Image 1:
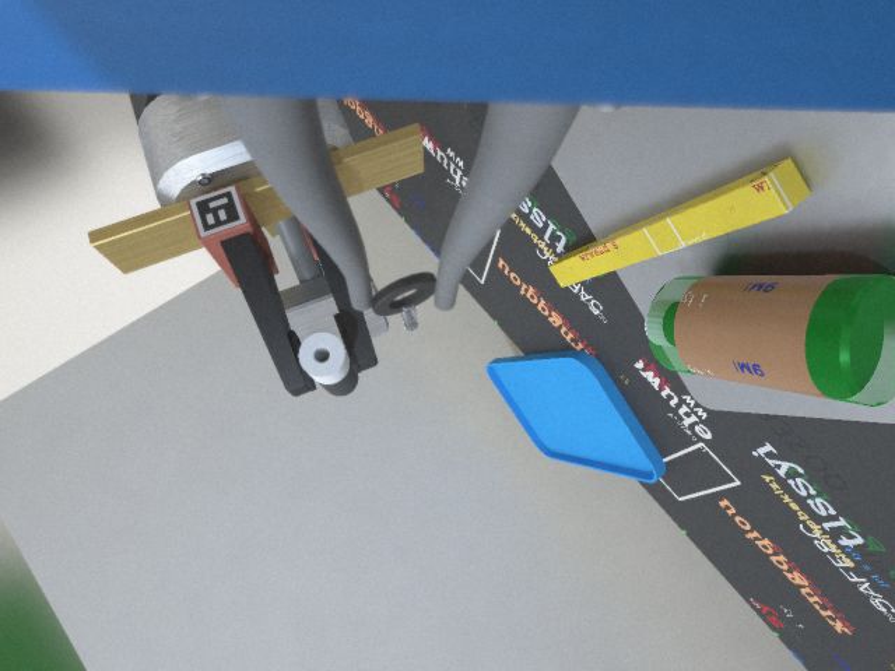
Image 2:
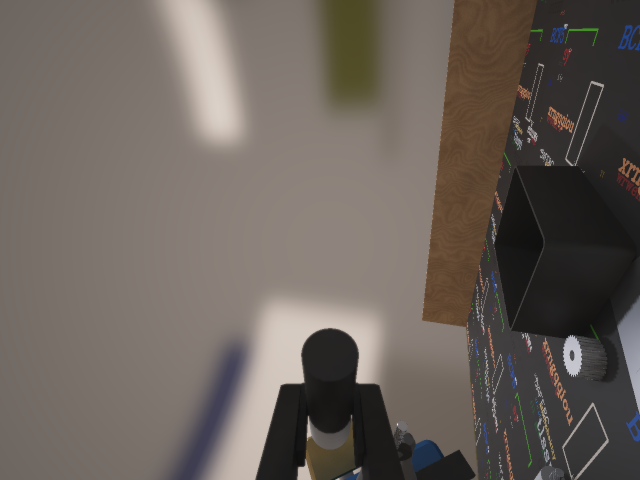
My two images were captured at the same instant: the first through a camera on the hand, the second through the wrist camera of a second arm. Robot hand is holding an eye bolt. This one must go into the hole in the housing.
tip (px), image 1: x=411, y=324
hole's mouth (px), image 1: x=321, y=354
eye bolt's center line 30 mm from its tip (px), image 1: x=404, y=290
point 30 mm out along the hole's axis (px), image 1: x=304, y=332
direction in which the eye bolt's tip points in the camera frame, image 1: [0.00, 0.26, 0.97]
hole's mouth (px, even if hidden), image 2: x=330, y=426
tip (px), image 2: x=402, y=425
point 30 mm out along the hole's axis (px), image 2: x=330, y=452
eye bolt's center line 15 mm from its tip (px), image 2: x=395, y=441
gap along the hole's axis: 10.7 mm
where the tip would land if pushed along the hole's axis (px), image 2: x=407, y=415
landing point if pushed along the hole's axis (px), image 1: x=411, y=333
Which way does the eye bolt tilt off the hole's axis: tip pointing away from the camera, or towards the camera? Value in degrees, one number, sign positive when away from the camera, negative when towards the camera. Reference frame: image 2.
+4
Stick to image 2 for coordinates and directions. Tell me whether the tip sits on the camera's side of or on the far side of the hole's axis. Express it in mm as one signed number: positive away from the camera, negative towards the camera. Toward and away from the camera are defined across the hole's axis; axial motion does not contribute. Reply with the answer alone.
+12.5
